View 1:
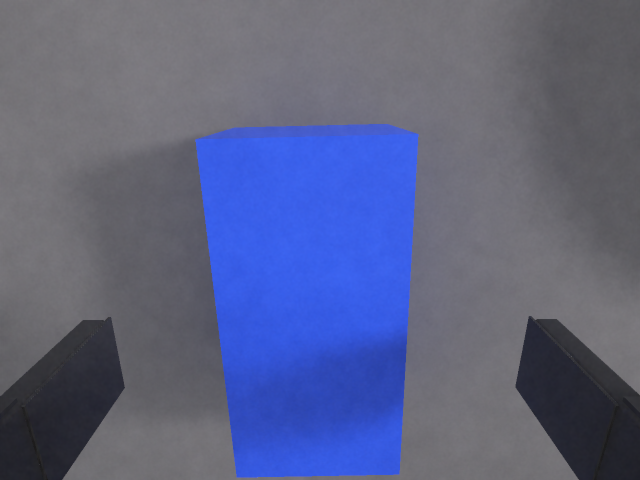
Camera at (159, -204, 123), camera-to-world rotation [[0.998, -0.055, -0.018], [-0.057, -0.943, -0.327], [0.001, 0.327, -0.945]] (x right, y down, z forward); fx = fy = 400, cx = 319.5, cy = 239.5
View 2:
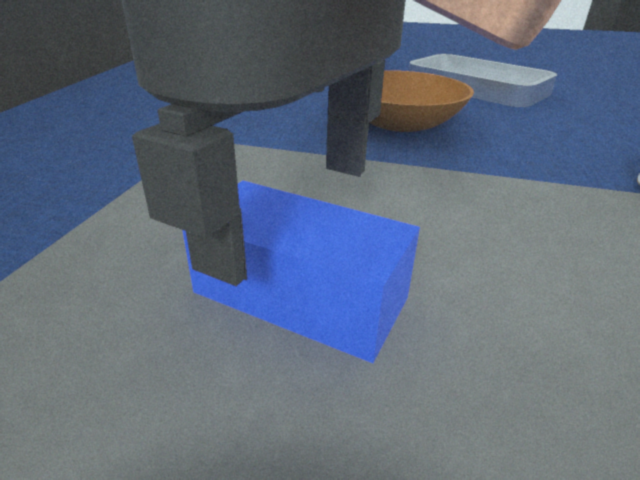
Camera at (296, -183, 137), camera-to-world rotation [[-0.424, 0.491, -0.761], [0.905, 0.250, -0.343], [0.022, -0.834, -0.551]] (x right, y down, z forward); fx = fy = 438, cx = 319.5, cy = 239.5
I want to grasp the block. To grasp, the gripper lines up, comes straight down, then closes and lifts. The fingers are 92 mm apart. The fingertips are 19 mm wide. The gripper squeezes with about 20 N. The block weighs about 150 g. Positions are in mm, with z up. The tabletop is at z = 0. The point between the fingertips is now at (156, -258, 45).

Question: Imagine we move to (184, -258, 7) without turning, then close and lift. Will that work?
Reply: No.

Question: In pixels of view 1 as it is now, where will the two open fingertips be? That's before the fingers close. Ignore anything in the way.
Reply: (262, 277) and (552, 276)
